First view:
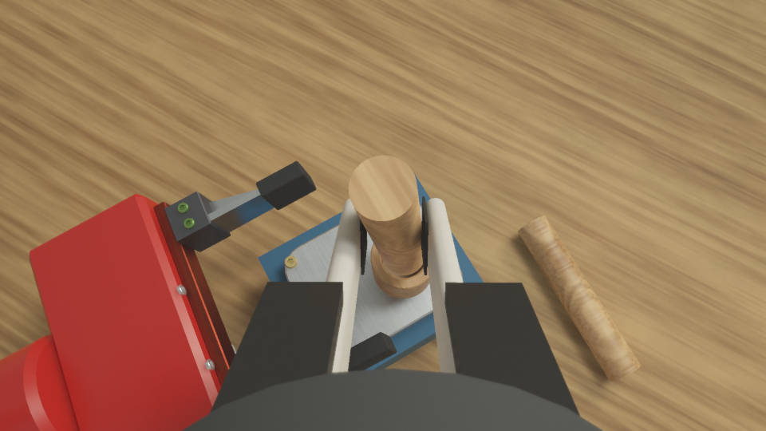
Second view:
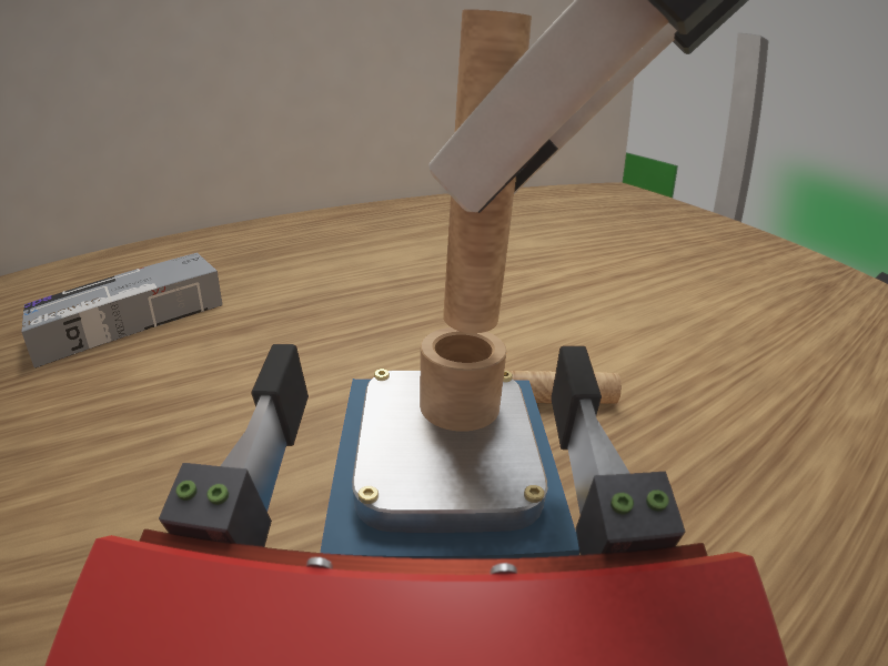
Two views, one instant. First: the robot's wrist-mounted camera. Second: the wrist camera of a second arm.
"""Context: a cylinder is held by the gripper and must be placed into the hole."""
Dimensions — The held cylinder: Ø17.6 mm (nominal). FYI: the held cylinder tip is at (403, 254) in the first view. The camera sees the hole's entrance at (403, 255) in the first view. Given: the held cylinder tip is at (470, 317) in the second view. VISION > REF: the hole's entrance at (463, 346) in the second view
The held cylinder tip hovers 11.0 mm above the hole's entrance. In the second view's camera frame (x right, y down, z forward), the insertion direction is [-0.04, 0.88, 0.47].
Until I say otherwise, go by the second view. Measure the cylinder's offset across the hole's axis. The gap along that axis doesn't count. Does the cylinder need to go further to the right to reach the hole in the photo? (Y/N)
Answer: N
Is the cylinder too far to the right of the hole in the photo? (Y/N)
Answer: Y
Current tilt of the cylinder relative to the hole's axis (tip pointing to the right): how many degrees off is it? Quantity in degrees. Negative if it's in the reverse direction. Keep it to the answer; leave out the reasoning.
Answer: -1
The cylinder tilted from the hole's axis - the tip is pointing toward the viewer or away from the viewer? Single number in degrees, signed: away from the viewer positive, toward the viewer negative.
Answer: 5
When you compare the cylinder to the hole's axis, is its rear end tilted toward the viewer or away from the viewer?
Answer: Toward
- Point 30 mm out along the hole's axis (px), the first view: (404, 236)
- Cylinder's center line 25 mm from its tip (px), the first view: (399, 241)
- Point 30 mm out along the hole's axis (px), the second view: (469, 260)
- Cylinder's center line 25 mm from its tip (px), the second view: (477, 245)
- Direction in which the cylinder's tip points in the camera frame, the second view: [-0.05, 0.83, 0.56]
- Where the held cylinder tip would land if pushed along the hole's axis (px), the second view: (468, 347)
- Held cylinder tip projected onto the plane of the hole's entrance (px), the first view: (403, 260)
